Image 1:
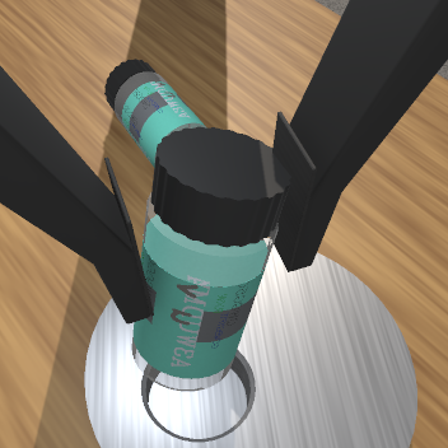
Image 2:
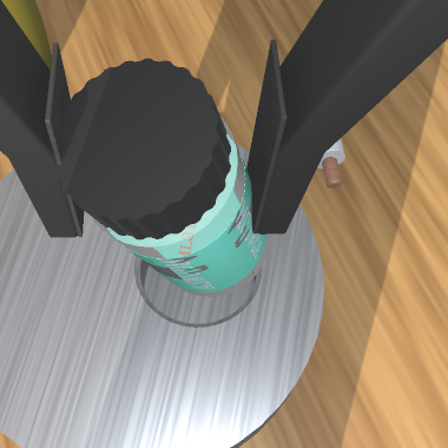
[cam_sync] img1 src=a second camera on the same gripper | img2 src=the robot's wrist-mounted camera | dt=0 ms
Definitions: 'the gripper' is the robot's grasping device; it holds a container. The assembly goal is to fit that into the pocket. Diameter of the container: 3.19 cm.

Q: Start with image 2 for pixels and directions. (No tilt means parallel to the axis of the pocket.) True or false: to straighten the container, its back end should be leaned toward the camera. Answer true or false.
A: false
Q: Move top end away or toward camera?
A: away
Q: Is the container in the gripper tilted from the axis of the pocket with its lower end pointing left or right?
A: right
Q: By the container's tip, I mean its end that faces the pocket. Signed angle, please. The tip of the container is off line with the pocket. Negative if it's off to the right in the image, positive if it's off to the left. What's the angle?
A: -12°
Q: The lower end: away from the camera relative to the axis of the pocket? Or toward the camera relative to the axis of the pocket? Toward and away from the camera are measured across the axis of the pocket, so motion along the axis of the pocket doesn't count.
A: toward
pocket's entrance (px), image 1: (198, 385)
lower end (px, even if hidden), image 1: (182, 352)
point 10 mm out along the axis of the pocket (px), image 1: (199, 373)
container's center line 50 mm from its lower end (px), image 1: (210, 224)
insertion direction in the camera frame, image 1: [-0.04, 0.53, 0.85]
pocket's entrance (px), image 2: (197, 265)
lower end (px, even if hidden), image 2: (212, 241)
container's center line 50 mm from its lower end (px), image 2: (161, 174)
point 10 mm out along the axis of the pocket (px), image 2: (196, 252)
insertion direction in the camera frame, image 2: [0.08, 0.42, 0.90]
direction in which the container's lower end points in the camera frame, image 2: [0.28, 0.26, 0.92]
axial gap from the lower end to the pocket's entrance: 23.3 mm
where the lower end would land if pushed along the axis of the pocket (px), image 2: (213, 273)
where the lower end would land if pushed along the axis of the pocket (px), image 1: (183, 382)
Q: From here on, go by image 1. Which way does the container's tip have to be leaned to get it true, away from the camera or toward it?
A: Away
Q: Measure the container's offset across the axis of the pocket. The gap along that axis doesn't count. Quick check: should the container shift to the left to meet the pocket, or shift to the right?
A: It should shift to the right.
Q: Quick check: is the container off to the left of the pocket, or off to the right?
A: It's off to the left.
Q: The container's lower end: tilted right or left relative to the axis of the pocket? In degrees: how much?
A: left, 8°
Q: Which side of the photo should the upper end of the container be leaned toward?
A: The left.
